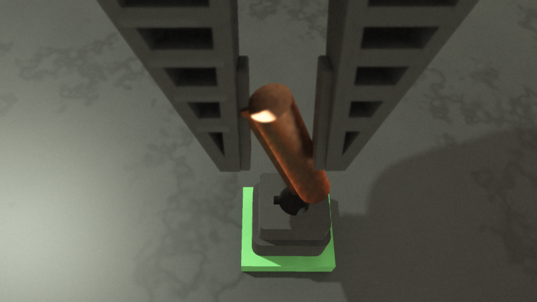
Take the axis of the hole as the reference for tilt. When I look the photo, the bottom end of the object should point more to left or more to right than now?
left
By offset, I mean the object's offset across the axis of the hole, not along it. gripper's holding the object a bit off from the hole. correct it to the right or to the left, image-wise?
to the left
